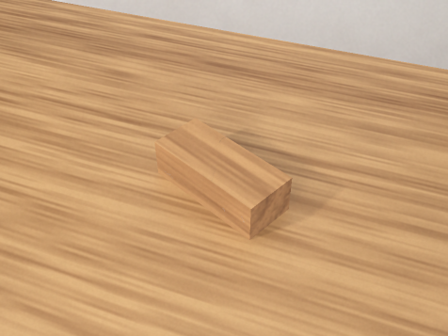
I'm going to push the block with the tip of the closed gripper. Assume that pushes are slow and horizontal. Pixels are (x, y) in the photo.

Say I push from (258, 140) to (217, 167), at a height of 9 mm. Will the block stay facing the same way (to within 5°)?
No
